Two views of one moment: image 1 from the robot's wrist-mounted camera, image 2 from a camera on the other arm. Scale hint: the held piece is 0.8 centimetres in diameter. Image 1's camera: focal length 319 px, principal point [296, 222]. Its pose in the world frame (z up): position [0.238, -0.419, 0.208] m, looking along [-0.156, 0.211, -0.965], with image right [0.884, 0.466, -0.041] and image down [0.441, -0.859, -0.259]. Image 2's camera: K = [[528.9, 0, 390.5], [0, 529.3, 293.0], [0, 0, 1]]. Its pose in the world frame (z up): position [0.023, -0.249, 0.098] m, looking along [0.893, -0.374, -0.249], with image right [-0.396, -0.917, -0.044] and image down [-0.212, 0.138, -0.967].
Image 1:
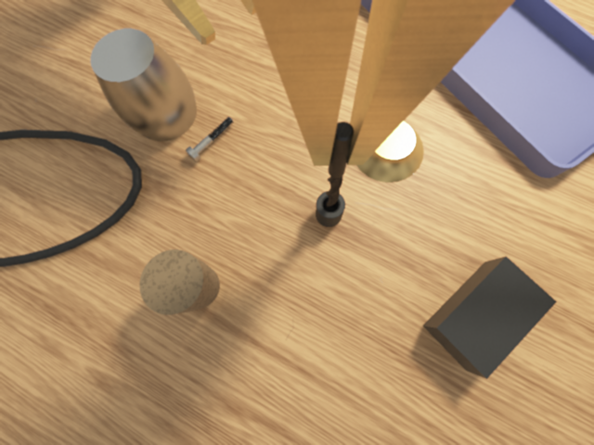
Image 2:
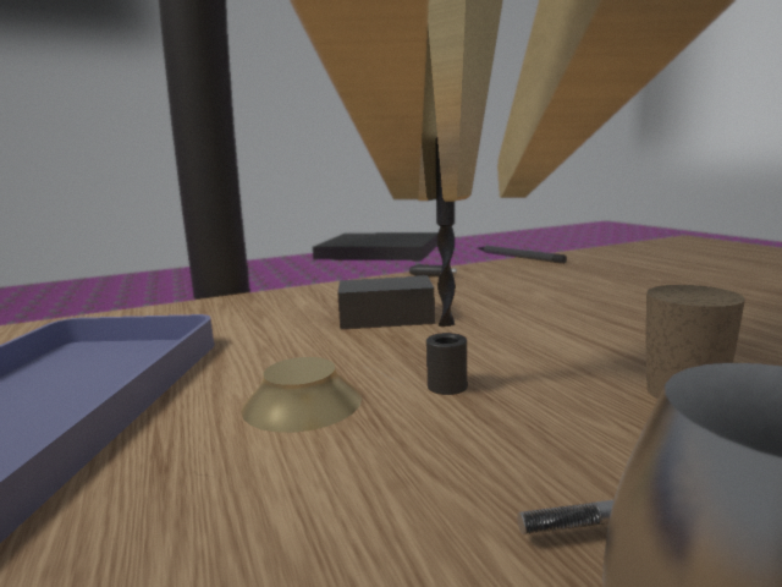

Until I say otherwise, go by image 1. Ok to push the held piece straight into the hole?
Yes. It's lined up and straight, so slide it straight in.
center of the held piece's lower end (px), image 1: [331, 201]
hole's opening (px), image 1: [330, 204]
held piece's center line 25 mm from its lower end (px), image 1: [333, 186]
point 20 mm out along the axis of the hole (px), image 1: [332, 193]
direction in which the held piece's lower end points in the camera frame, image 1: [0.05, 0.26, 0.97]
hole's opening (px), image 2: [446, 339]
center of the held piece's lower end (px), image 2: [446, 325]
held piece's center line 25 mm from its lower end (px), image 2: [446, 270]
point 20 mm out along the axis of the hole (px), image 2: [445, 295]
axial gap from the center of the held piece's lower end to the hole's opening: 6 mm
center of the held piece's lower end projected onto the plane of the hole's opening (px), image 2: [446, 338]
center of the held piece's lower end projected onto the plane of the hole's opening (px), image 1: [330, 204]
